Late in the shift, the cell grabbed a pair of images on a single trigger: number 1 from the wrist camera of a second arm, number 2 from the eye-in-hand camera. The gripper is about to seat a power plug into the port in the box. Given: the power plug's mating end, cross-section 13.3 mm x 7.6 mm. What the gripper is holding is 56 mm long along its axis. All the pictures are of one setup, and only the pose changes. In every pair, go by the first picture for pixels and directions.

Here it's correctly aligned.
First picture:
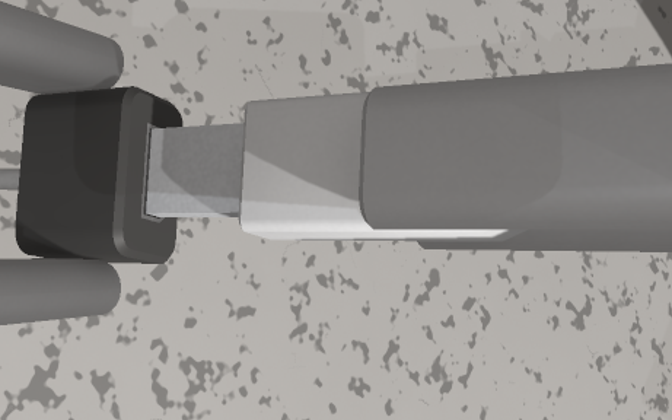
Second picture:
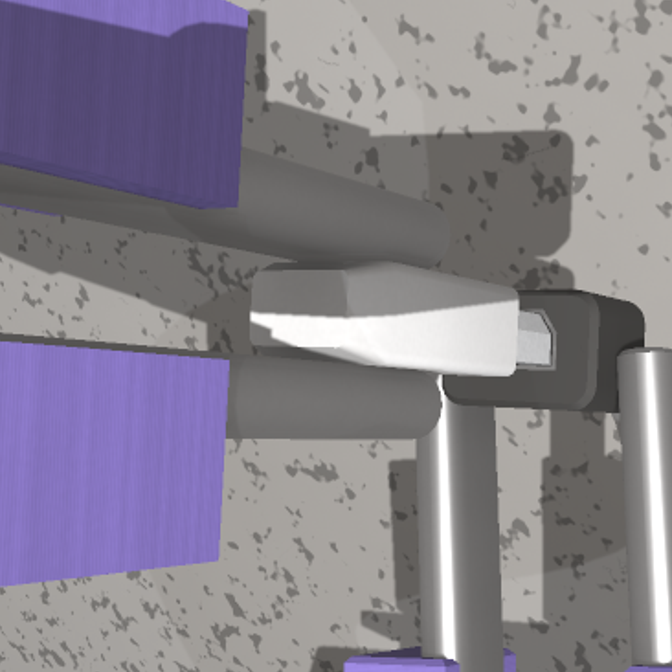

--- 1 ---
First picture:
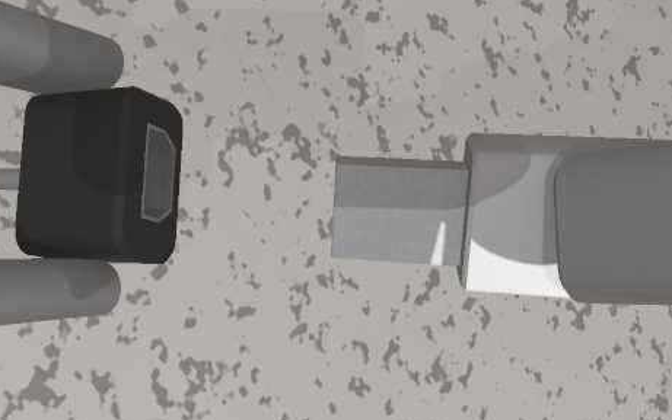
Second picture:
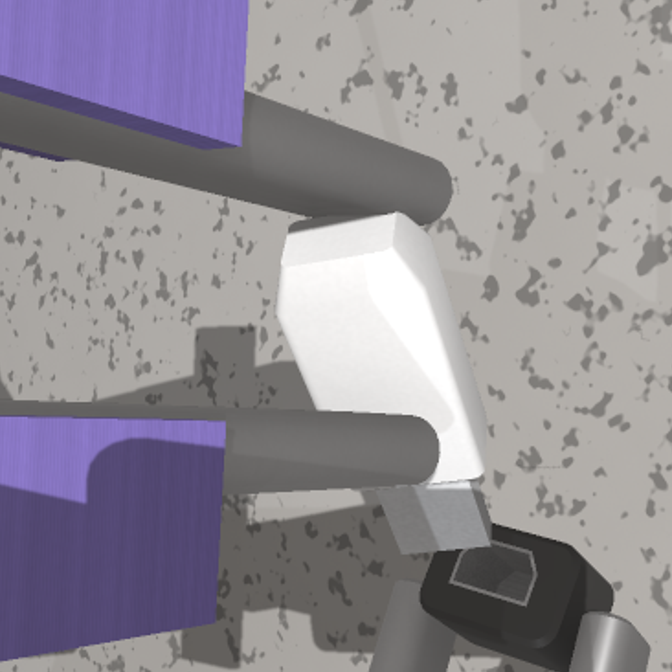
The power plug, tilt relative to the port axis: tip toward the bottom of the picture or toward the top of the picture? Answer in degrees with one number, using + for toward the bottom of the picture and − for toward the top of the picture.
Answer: -4.4
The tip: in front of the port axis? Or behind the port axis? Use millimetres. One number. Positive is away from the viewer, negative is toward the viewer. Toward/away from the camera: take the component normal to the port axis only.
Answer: -3.3
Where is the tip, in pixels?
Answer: (333, 203)

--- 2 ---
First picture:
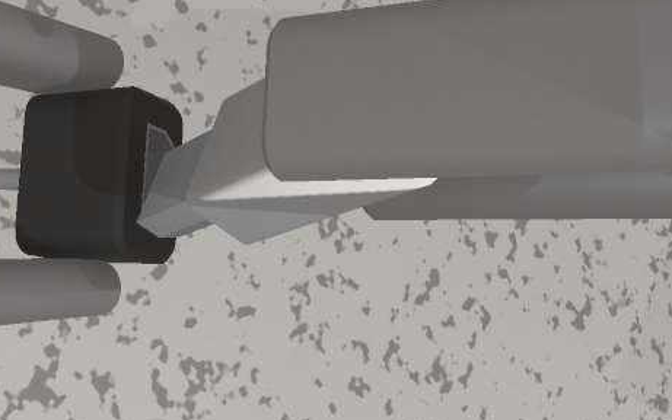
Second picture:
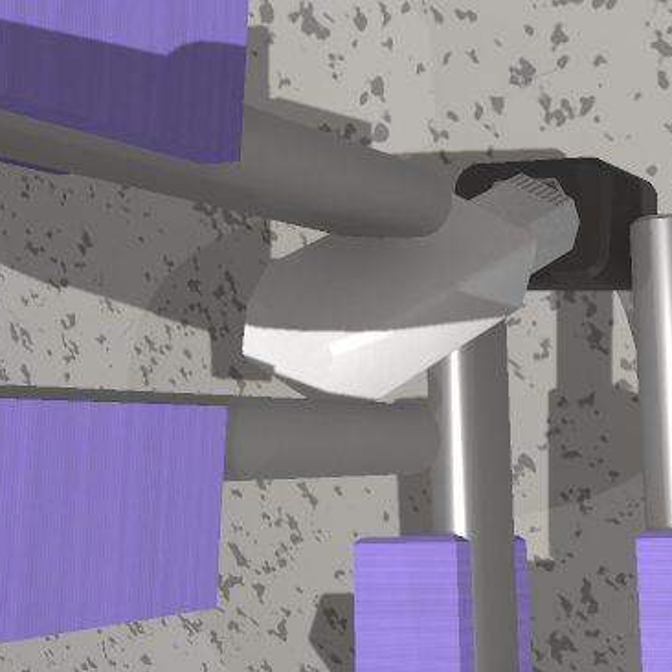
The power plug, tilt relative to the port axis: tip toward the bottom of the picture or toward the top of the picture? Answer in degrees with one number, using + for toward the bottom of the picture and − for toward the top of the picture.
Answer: 13.9
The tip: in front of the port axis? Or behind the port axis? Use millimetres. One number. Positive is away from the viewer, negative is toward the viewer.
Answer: -0.9
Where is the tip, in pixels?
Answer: (168, 200)
